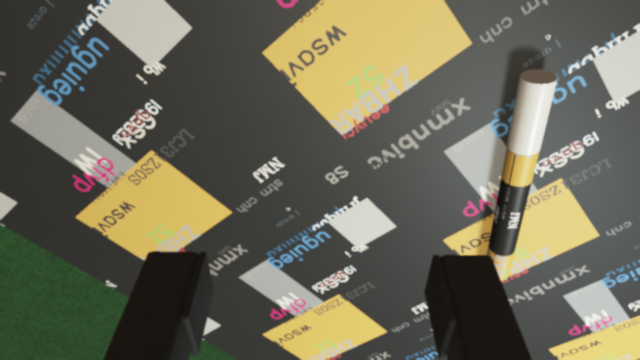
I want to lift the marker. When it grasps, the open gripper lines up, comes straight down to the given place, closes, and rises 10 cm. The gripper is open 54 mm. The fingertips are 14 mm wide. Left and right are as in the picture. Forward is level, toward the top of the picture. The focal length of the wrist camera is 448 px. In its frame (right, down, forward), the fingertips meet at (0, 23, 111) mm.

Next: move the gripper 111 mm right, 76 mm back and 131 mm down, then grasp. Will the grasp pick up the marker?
Yes
